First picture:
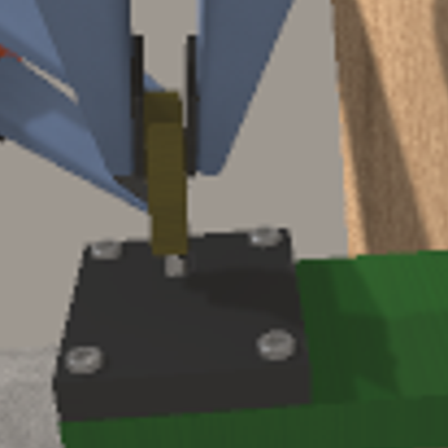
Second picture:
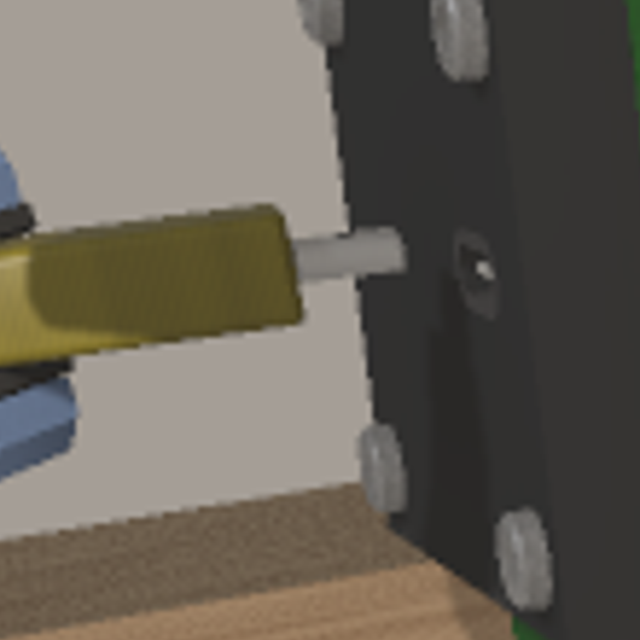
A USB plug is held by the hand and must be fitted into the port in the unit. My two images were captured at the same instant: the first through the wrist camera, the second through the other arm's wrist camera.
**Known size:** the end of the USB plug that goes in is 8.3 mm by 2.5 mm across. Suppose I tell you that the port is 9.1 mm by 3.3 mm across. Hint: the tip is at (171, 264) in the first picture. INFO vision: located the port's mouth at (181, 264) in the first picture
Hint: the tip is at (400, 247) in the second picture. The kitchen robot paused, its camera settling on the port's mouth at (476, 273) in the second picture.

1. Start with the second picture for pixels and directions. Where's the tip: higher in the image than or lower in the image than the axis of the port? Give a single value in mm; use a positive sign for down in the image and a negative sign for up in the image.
-2.1
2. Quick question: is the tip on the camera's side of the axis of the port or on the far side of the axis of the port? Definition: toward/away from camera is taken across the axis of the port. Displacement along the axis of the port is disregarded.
far side
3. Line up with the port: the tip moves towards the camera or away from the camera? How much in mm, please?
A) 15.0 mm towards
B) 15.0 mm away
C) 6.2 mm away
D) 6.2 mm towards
D
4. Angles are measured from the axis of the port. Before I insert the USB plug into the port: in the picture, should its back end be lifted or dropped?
Lifted
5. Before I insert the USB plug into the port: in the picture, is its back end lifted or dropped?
Dropped
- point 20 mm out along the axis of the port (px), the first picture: (170, 174)
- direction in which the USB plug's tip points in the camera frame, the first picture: [0.01, 0.77, 0.63]
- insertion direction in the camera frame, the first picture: [0.08, 0.85, 0.51]
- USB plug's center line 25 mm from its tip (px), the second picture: (4, 300)
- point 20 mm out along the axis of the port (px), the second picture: (159, 301)
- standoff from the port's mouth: 3.4 mm
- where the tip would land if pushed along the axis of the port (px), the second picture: (451, 243)
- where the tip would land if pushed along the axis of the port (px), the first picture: (173, 279)
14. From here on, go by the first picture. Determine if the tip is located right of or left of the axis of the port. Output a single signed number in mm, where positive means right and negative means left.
-2.0
